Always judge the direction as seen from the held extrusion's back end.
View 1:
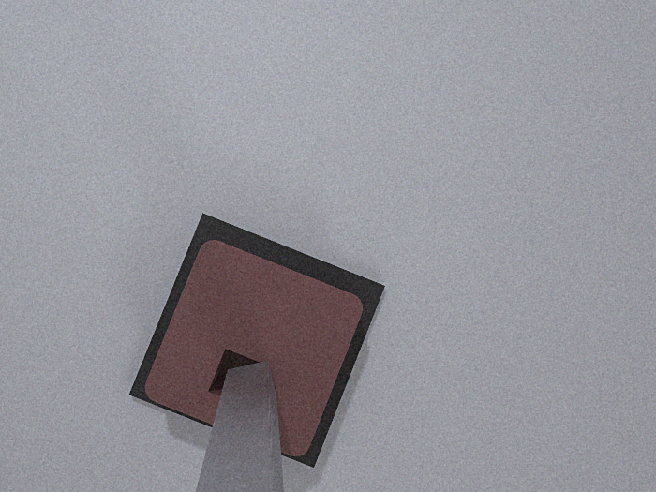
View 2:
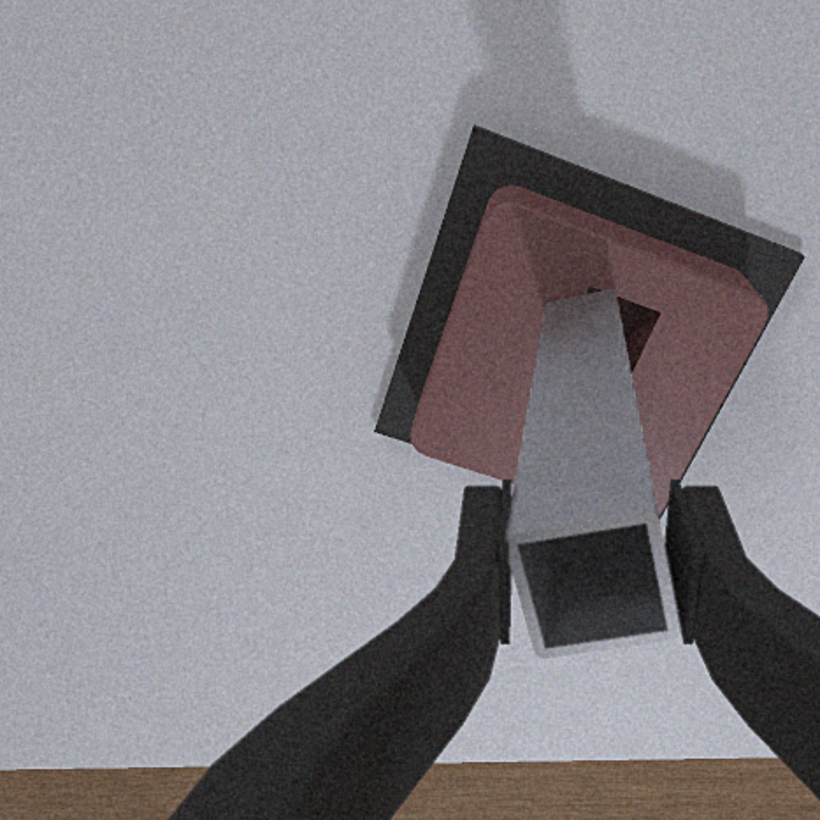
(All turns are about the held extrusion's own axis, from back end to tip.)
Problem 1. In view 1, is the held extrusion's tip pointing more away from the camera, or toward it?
Away

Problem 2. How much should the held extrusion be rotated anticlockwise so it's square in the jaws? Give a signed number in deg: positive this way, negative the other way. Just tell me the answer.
-13
